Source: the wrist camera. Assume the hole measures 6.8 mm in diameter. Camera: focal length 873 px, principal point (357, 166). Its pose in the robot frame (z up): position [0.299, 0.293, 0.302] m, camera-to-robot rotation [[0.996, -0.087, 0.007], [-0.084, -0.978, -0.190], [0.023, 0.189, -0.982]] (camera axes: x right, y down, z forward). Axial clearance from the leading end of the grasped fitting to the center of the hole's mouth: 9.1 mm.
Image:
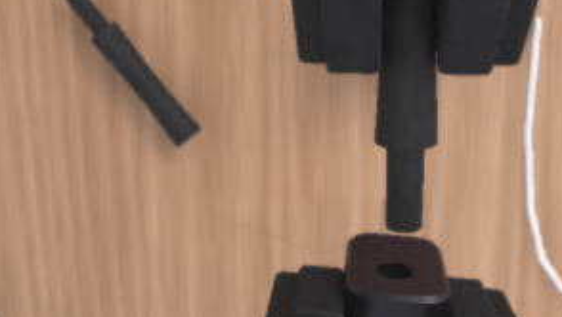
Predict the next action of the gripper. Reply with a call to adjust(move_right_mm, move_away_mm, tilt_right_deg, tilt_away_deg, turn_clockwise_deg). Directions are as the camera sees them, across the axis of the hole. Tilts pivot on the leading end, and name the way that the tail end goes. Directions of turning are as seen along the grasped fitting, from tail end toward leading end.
adjust(-0.8, 1.1, 5, 1, 0)

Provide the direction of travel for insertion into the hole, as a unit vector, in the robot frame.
[-0.17, -0.97, -0.14]

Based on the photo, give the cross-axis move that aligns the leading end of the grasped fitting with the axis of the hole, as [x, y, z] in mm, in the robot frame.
[-0.6, 0.3, -1.2]

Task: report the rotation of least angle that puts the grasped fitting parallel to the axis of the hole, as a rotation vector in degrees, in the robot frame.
[0, 1, -5]

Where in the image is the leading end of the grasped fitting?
(403, 226)

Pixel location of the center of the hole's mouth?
(394, 270)

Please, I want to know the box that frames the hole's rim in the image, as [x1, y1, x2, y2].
[375, 262, 412, 278]

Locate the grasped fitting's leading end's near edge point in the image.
(402, 233)

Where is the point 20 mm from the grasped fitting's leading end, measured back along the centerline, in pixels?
(406, 115)

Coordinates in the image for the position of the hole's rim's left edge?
(375, 267)

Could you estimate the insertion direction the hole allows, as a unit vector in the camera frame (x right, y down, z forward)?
[-0.09, 0.94, 0.32]

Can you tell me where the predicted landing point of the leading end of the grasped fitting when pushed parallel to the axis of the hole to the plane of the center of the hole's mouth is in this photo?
(398, 273)

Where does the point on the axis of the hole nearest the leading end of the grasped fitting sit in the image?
(399, 223)

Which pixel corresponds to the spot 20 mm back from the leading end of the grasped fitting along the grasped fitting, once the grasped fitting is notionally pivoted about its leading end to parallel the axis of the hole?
(417, 116)

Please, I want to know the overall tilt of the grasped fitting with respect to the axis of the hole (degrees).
5.0
